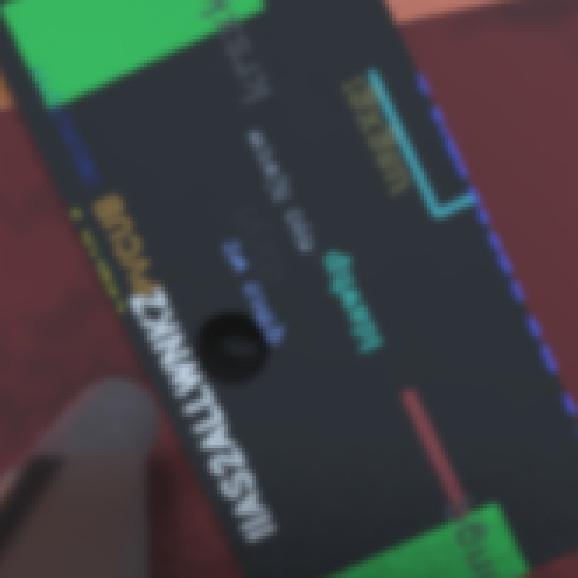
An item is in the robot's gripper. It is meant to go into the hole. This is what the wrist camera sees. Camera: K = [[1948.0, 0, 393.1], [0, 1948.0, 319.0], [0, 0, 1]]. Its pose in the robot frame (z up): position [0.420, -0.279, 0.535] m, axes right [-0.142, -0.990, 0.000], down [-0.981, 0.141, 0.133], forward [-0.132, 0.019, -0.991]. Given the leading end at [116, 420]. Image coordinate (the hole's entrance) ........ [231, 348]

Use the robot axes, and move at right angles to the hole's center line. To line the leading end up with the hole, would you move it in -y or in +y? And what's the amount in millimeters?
7.3 mm -y

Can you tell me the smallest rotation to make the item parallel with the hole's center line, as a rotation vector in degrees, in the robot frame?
[0, 0, 0]

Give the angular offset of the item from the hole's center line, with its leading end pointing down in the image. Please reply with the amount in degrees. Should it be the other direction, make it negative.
0

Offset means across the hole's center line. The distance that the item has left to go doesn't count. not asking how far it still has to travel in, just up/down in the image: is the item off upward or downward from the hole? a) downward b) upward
a

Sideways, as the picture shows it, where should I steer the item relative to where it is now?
Further right

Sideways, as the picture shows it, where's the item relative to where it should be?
Too far left

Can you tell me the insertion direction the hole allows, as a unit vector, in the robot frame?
[0.00, 0.00, -1.00]

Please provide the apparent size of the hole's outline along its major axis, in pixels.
76

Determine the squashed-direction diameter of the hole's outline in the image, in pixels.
74

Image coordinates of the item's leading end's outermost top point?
[115, 385]

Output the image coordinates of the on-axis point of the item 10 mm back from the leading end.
[100, 442]

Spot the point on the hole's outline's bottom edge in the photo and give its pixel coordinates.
[231, 385]

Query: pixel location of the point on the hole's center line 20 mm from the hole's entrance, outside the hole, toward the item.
[215, 378]

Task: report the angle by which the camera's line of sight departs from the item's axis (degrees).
13

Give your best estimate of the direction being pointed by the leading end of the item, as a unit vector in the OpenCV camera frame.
[0.00, -0.13, 0.99]

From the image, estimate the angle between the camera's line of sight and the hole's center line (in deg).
10

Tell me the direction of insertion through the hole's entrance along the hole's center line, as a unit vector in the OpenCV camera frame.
[0.00, -0.13, 0.99]

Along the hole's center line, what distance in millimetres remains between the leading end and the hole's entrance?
Hard to tell from nearly end-on: about 31 to 53 mm. A look from the side would help.

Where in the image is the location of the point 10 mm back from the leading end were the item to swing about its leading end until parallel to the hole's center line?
[100, 442]

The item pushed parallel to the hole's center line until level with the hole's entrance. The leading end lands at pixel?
[166, 355]
